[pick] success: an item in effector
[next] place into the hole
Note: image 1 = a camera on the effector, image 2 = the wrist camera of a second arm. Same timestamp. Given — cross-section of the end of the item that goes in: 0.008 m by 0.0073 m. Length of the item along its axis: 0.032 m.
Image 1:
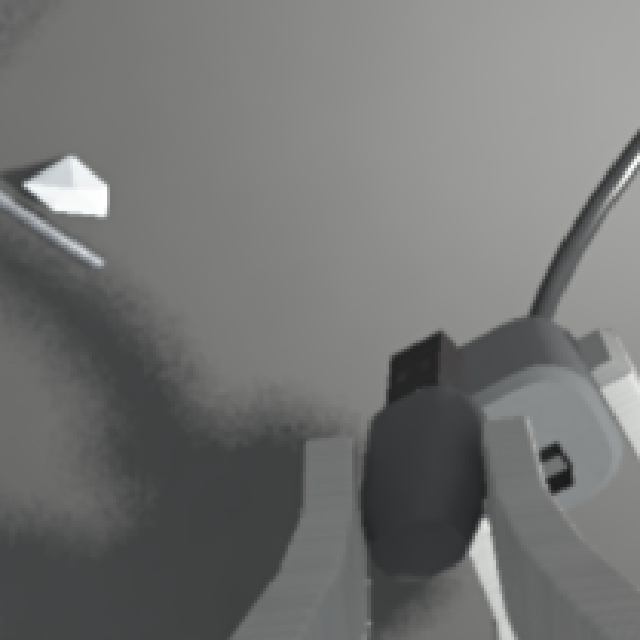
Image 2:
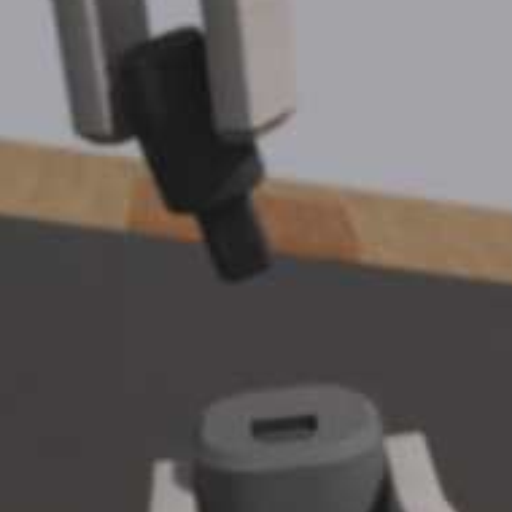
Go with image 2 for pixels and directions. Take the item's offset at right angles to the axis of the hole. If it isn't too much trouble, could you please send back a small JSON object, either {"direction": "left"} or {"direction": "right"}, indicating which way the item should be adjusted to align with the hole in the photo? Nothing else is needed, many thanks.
{"direction": "right"}
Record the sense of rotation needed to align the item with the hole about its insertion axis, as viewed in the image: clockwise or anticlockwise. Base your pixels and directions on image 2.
clockwise
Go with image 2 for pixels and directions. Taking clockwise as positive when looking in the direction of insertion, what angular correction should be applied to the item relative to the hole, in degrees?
7°
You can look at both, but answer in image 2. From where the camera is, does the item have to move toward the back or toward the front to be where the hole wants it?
front
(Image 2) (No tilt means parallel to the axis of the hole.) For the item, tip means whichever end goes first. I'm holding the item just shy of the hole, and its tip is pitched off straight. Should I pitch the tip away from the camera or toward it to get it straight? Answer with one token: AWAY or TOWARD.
TOWARD
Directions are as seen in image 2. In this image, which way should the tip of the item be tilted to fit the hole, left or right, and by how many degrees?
Left, 13 degrees
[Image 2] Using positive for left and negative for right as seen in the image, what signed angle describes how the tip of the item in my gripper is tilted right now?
-13°
